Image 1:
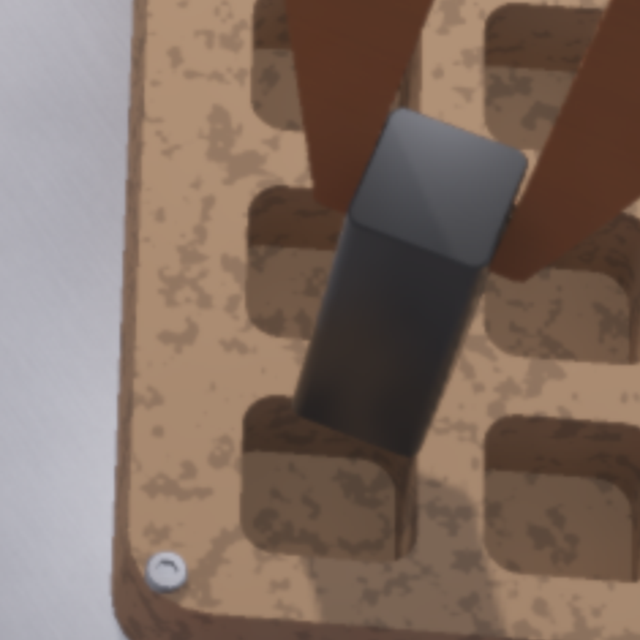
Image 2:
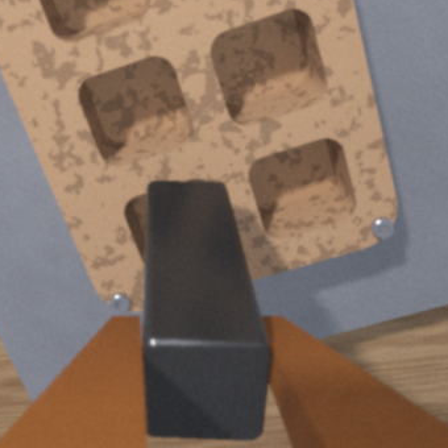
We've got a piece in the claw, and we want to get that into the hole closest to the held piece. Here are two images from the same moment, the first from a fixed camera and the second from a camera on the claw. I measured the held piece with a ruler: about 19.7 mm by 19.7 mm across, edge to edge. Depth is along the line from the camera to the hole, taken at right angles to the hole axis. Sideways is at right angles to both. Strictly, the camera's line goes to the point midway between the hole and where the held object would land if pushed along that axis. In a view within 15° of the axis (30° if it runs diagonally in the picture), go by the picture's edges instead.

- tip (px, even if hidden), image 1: (374, 381)
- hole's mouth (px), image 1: (329, 478)
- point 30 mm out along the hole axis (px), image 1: (365, 385)
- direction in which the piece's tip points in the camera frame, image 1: [0.02, 0.41, 0.91]
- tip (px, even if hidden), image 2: (185, 215)
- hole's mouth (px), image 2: (178, 227)
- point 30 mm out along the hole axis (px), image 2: (186, 292)
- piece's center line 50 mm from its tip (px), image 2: (200, 359)
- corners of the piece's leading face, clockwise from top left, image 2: (148, 181), (225, 182), (221, 249), (147, 247)
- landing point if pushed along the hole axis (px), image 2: (182, 193)
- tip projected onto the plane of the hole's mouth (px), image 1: (359, 421)

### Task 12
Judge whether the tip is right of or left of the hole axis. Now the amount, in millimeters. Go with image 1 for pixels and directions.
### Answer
right, 1.0 mm

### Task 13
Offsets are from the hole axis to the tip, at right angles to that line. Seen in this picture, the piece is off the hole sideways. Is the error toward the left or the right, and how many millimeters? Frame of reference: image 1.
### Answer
Toward the right, 1.0 mm

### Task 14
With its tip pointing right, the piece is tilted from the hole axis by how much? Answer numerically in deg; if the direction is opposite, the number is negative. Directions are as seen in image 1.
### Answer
1

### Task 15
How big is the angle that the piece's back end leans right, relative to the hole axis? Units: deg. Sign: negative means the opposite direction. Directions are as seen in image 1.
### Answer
-1

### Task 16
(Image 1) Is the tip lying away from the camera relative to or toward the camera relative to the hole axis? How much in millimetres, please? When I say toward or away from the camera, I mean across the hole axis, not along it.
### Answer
away, 10.4 mm

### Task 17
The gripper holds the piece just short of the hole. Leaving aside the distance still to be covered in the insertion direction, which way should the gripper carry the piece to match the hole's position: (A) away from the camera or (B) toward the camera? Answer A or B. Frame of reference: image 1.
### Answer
B

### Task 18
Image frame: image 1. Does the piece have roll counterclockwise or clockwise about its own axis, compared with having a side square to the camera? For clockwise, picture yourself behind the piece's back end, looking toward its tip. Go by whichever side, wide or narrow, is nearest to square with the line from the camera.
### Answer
clockwise

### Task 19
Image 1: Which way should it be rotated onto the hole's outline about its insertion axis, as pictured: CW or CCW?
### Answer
CCW

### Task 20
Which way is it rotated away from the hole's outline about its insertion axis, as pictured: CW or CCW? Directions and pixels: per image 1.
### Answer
CW

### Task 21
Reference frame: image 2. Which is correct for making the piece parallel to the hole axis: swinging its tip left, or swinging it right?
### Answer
left

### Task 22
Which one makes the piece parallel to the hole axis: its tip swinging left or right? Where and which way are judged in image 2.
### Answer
left
